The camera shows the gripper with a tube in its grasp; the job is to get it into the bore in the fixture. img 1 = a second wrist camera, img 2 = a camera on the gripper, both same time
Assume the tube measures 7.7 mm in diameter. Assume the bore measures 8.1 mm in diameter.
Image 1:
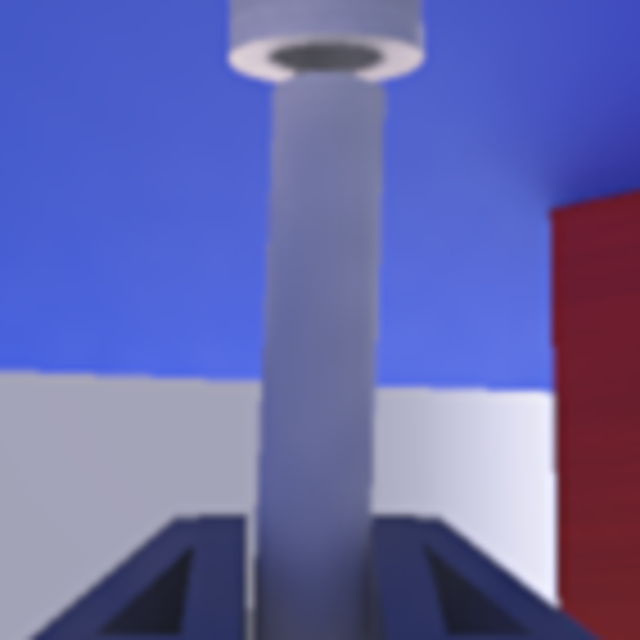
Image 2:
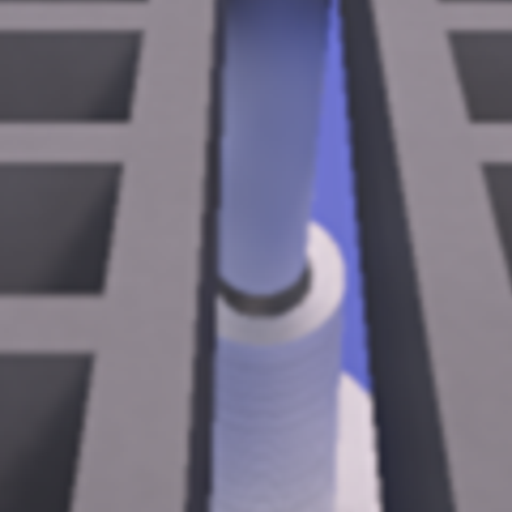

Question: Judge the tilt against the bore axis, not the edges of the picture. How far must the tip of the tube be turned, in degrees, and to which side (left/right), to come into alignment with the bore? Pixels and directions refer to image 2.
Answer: 2.3 degrees, right
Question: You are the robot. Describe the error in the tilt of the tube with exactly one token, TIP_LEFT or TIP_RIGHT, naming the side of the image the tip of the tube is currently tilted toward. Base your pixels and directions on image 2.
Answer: TIP_LEFT
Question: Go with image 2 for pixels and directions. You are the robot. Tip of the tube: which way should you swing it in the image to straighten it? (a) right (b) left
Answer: a
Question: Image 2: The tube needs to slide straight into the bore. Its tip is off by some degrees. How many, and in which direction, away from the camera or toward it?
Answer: 4.9 degrees, away from the camera.
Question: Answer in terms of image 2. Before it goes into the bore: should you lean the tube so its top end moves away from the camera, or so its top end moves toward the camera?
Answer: away
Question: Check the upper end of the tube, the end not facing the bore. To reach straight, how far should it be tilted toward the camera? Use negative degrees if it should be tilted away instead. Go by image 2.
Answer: -4.9°
